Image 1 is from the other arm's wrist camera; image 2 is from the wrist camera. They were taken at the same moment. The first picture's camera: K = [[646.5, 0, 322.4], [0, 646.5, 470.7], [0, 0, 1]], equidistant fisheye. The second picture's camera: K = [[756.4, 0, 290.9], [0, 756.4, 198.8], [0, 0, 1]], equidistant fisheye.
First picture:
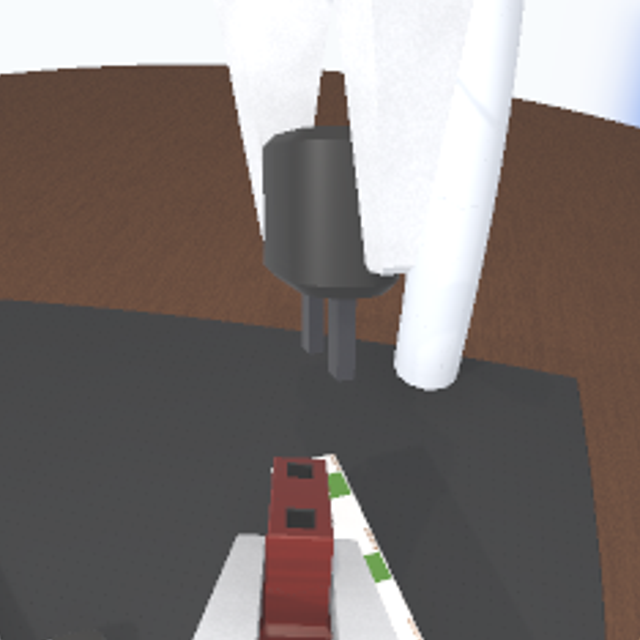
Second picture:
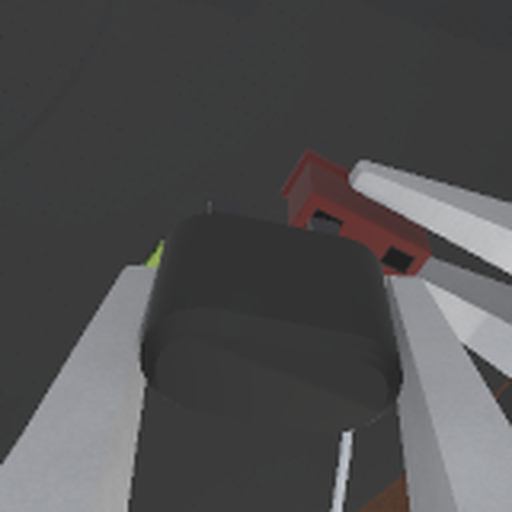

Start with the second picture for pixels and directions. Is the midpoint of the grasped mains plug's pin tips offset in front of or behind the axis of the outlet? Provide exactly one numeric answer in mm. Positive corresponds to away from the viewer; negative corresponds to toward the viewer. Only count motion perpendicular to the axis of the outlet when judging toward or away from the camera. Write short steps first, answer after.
The second picture: tip at (273, 215), outlet at (361, 242)
The first picture: tip at (326, 362), outlet at (300, 492)
Let g be the gap along the axis, d the offset away from the second picture's camera, and s the offset to the right in the second picture
s ≈ -20.1 mm
In the second picture it looks -9.4 mm out along the axis: 0.5 g + 0.86 d + 0.09 s = -9.4
In the first picture it looks 30.4 mm out along the axis: 0.9 g - 0.26 d - 0.35 s = 30.4
Solving: g = 20.0 mm, d = -20.5 mm
Answer: -20.5
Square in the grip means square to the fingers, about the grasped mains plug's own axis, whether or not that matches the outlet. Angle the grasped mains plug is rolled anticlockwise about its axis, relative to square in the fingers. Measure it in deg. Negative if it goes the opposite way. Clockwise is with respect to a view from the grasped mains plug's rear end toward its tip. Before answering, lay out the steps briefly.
Across its tip, its midline runs from (210, 202) to (335, 228)
Square in the fingers, that would run from (208, 213) to (337, 218)
So it's rolled about 11° clockwise
Answer: -11
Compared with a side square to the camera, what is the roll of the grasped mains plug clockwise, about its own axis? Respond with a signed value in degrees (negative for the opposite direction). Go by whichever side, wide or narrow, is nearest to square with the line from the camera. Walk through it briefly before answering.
Across its tip, its midline runs from (210, 202) to (335, 228)
Square to the camera, that would run from (209, 215) to (337, 216)
So it's rolled about 13° clockwise
Answer: 13
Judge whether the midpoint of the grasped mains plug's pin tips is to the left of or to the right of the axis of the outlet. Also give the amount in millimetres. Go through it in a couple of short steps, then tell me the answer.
Tip at (273, 215), outlet at (361, 242)
Gap along the axis ≈ 20.0 mm
Pushed straight in, it lands at (274, 177)
Its miss has a component of 80.9 px to the left
Scale that way ≈ 4.03 px/mm
Offset = 80.9 / 4.03 = 20.1 mm
Answer: 20.1 mm left
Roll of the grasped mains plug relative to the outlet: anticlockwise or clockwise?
anticlockwise
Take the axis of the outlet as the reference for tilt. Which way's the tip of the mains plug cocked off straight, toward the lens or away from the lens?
Toward
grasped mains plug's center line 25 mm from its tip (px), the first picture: (326, 256)
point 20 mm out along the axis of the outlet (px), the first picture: (306, 398)
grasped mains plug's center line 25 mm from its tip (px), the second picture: (273, 284)
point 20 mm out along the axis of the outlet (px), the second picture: (370, 284)
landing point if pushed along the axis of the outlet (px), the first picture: (320, 442)
